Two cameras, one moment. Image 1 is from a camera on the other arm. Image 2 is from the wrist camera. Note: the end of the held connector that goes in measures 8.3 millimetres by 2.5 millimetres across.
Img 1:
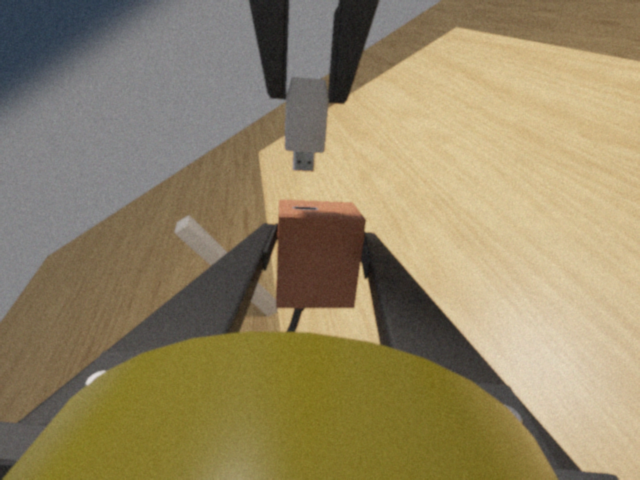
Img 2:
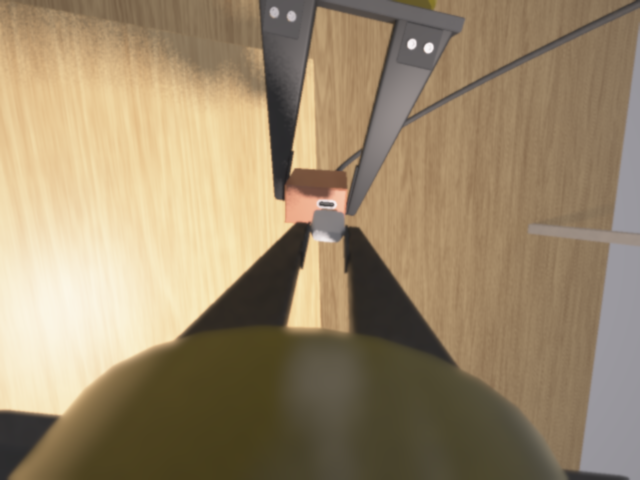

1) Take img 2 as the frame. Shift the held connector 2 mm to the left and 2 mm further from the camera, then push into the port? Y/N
Yes. It's already straight, so go ahead.
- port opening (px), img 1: [305, 208]
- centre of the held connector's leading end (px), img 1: [303, 170]
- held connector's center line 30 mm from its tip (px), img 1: [308, 80]
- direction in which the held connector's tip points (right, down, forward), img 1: [-0.07, 0.93, 0.37]
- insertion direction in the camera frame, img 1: [-0.07, 0.93, 0.37]
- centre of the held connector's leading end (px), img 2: [329, 210]
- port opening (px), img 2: [326, 204]
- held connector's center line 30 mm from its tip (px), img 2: [326, 235]
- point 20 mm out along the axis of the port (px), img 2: [324, 217]
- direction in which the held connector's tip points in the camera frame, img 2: [0.06, -0.42, 0.91]
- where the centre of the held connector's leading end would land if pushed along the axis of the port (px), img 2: [330, 201]
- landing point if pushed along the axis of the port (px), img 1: [301, 209]
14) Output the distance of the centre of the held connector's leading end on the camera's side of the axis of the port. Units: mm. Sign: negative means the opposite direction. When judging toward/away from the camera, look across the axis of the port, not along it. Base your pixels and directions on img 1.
2
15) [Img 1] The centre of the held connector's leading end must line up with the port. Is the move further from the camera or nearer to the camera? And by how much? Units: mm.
further, 2 mm
